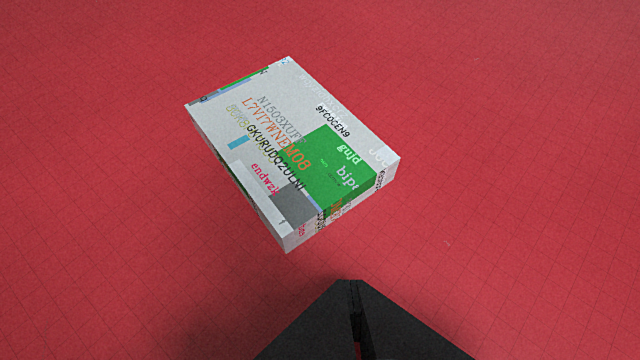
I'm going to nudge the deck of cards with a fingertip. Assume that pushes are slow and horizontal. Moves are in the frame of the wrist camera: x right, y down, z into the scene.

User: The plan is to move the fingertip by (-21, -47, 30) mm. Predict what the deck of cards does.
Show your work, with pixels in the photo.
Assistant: The push goes from (349, 291) to (300, 173).
In the photo, it goes mostly up.
The center of mass is at (287, 141).
The push's line passes through the center of mass.
Pushing up, through the center of mass, slides it with almost no turn.
Answer: It slides along with almost no turn.

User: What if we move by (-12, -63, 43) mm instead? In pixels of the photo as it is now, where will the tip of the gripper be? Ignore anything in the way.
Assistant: (318, 141)
